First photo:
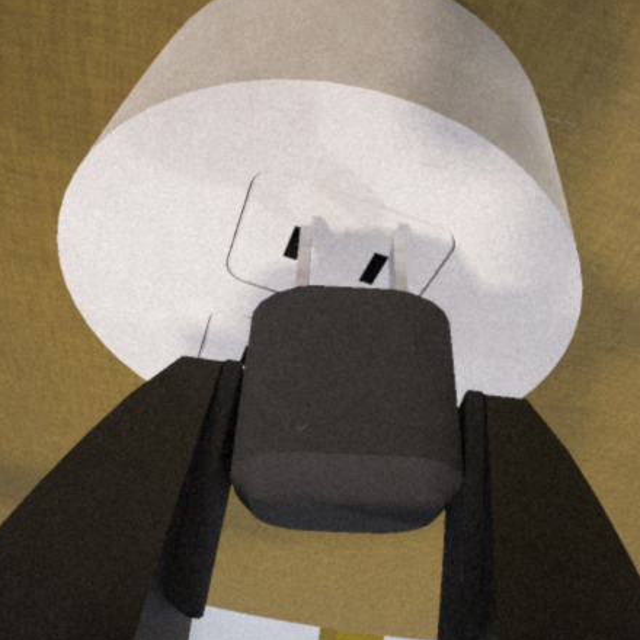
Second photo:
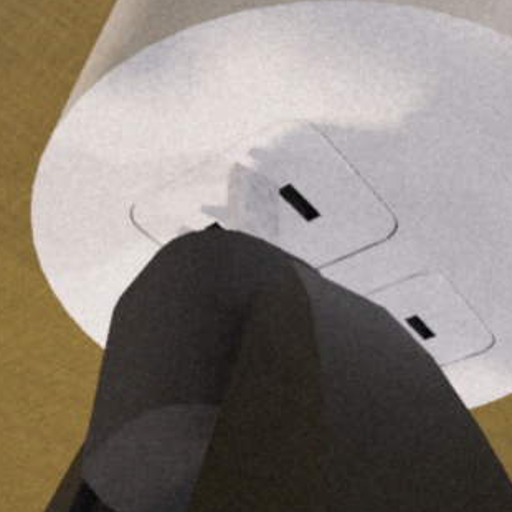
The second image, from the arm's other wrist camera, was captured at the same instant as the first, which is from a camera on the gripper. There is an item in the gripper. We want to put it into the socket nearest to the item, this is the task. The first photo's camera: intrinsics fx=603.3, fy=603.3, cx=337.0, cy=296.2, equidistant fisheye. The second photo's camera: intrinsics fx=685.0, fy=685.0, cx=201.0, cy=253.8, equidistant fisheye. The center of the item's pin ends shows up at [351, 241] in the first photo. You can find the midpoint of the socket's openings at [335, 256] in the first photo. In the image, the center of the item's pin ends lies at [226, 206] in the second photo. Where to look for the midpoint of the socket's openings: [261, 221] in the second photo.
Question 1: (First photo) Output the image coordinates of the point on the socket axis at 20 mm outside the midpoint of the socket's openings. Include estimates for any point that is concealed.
[317, 363]

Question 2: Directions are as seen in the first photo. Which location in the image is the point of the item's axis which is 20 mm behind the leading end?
[348, 359]

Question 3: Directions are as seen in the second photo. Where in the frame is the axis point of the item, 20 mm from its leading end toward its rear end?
[216, 331]

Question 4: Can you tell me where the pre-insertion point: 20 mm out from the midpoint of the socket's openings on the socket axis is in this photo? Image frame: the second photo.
[247, 344]

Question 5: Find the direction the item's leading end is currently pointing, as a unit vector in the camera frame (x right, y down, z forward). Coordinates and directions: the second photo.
[0.08, -0.72, 0.69]

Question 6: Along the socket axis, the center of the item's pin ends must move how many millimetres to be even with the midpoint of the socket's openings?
3 mm

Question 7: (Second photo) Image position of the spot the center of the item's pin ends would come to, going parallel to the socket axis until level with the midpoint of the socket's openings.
[229, 188]

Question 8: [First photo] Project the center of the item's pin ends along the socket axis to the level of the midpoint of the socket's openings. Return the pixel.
[353, 225]

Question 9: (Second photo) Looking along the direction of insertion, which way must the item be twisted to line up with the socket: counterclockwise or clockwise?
clockwise

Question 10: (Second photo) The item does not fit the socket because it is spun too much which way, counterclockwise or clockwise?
counterclockwise

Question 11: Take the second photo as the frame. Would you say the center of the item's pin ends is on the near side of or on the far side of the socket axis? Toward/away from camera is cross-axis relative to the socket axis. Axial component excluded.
near side

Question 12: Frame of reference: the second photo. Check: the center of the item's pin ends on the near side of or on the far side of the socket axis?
near side

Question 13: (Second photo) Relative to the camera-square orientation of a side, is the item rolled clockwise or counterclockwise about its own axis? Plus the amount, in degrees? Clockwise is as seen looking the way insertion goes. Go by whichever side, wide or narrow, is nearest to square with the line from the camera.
29° clockwise

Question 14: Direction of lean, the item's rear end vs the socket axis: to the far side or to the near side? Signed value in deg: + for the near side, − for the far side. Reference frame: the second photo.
4

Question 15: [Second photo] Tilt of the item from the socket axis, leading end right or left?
left

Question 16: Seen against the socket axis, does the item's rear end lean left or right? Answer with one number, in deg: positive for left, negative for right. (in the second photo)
-3
